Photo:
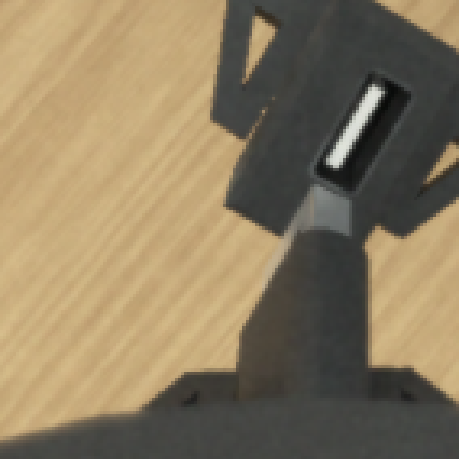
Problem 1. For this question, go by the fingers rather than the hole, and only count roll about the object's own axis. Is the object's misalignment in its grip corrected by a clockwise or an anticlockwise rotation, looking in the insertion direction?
Anticlockwise
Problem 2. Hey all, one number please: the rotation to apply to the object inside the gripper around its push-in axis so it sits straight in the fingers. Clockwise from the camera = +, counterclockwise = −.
-27°
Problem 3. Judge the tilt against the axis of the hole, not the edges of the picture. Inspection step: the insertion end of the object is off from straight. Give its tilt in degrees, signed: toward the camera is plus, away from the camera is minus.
13°
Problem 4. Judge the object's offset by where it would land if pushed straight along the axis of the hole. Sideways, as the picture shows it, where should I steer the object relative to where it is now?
Further right
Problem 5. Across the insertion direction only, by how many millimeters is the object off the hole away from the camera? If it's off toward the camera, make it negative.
+9 mm
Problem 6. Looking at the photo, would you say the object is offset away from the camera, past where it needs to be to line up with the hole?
Yes
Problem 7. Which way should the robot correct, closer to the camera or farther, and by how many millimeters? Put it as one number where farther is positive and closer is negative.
-9 mm
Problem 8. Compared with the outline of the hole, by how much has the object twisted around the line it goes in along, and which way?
Anticlockwise, 3°.
